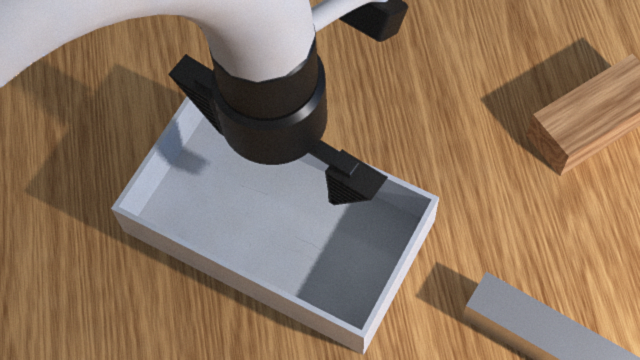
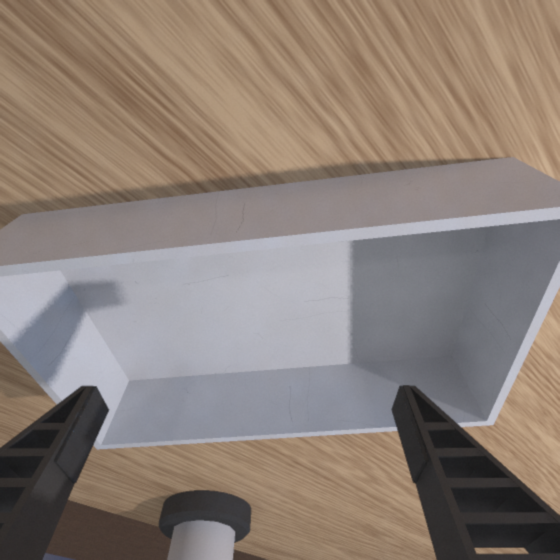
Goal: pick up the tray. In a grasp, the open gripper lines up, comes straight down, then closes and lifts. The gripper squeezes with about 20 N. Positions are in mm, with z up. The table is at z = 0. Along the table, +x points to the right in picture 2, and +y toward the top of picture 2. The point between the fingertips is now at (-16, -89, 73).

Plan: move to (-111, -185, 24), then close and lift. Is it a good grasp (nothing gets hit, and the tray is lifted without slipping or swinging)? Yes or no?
No

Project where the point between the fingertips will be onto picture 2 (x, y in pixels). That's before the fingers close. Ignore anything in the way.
(105, 420)
